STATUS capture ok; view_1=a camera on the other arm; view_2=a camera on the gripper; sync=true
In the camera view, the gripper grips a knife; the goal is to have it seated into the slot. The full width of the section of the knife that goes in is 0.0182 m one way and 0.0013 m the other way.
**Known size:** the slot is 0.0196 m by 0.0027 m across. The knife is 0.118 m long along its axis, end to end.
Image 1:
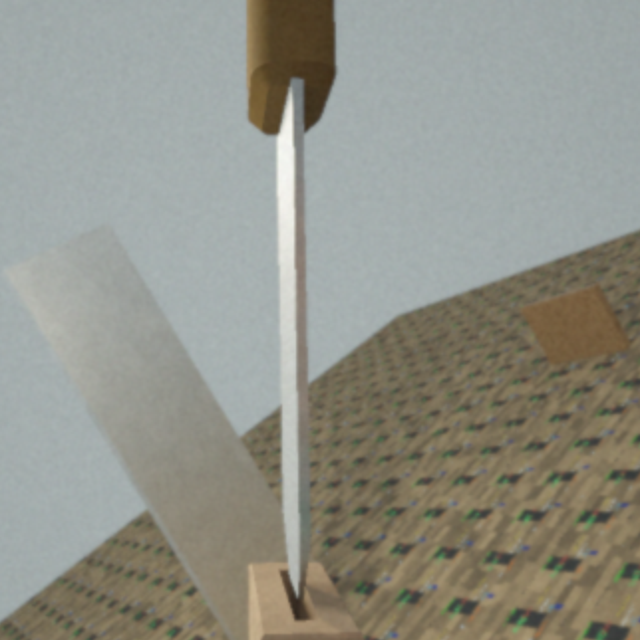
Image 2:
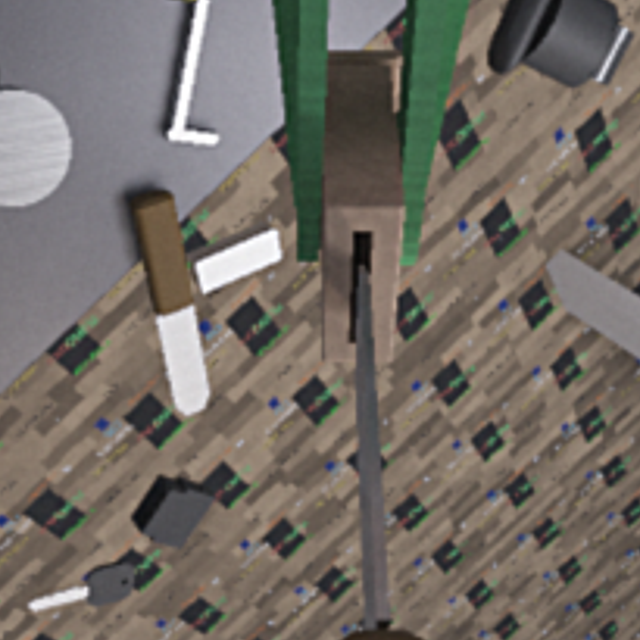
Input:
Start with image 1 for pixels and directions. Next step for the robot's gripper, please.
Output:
It's lined up and straight, so push it straight in.
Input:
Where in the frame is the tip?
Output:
(296, 587)
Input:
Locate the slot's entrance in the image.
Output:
(296, 591)
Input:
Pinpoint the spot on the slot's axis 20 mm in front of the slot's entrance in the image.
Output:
(294, 428)
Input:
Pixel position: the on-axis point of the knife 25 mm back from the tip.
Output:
(293, 384)
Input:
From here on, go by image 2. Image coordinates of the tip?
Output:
(360, 292)
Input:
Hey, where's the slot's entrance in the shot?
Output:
(360, 290)
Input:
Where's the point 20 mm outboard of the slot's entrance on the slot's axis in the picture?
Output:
(364, 388)
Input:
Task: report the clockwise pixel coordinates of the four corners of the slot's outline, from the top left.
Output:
(352, 231), (373, 230), (366, 343), (348, 343)
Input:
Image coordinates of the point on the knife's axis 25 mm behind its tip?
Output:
(366, 419)
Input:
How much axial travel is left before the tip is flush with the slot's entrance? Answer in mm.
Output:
0.6 mm
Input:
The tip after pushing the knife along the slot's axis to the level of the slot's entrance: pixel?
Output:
(360, 290)
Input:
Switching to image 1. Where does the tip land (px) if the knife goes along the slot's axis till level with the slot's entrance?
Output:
(296, 591)
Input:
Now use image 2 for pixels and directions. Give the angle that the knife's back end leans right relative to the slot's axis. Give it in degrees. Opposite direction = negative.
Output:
0.0
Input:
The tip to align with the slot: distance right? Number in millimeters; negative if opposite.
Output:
0.0
